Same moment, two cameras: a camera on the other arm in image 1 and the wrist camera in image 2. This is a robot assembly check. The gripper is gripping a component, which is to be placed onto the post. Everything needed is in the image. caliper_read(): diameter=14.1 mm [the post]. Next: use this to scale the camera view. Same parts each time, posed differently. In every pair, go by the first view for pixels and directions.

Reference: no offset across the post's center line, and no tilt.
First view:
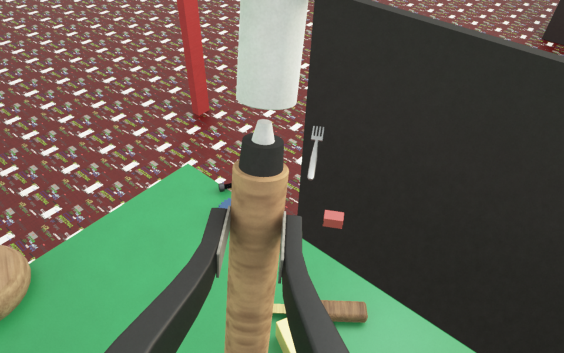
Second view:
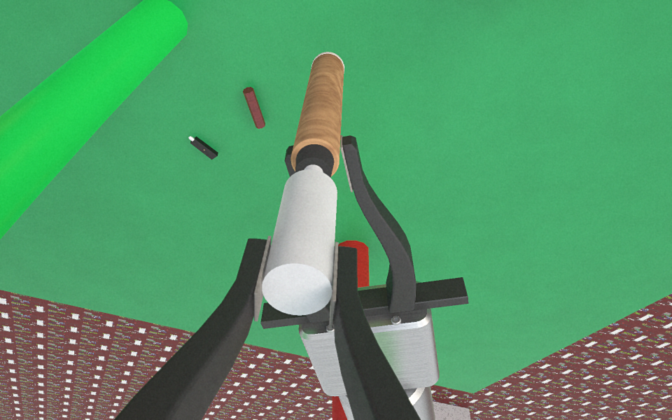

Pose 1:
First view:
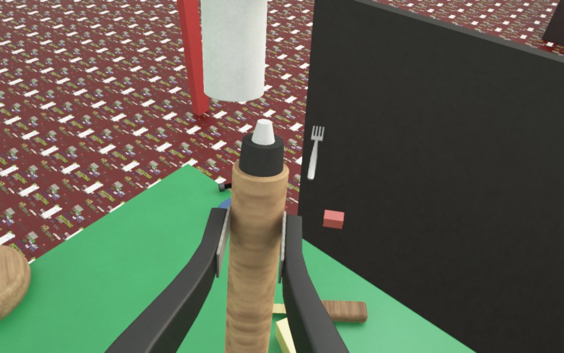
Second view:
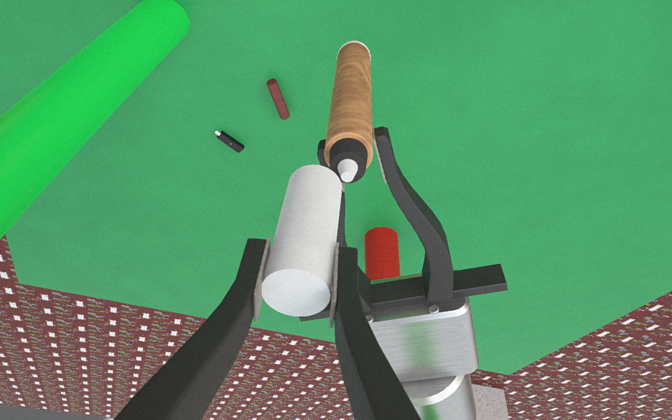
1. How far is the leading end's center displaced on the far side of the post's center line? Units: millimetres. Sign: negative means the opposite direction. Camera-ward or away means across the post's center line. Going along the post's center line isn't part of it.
3.8

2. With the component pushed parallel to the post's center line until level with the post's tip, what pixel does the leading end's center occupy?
(233, 115)

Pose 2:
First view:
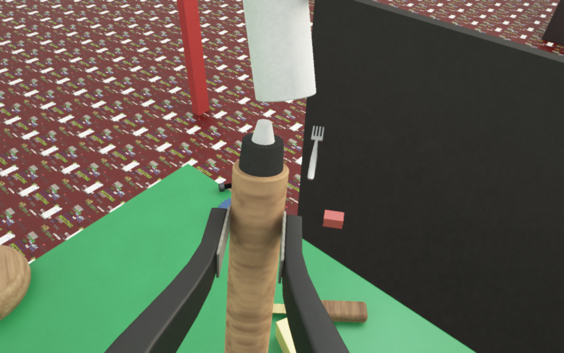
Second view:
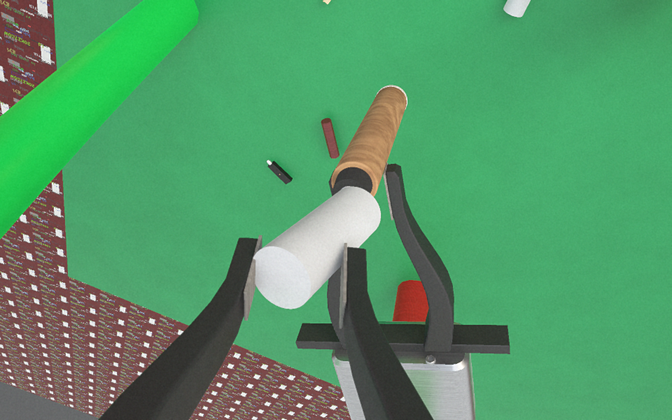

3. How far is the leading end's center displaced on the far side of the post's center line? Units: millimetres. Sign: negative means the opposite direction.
0.6

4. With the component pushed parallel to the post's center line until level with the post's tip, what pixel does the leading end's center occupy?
(283, 122)

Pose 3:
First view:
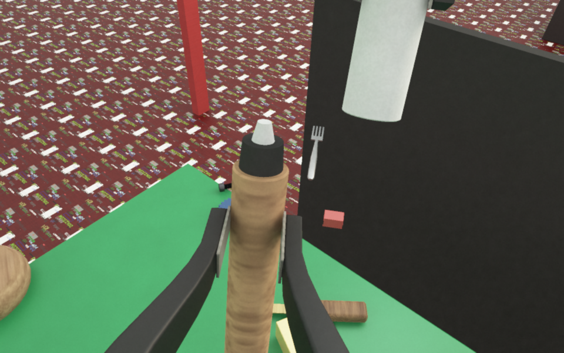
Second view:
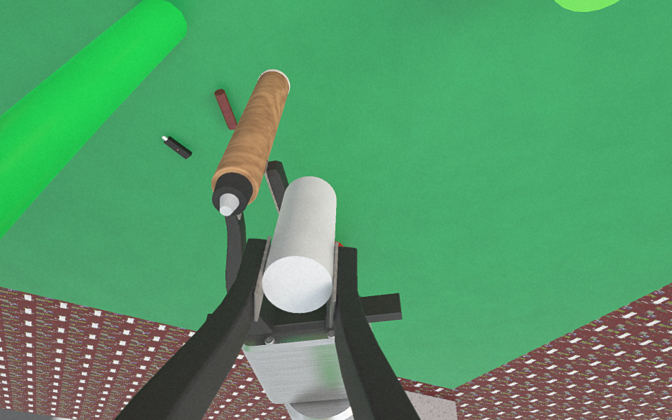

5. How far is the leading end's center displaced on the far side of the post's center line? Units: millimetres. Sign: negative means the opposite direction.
5.8

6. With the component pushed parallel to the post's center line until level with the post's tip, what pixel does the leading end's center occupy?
(367, 129)

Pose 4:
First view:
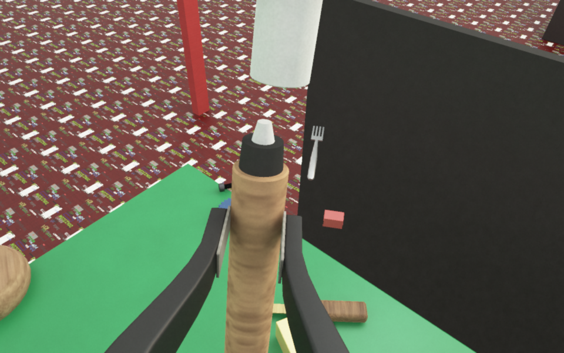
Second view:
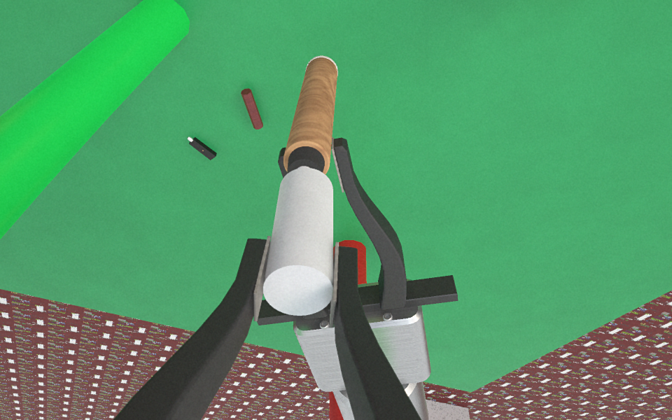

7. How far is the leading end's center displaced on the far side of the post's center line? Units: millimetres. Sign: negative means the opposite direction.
3.9

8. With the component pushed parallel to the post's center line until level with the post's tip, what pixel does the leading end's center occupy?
(276, 118)
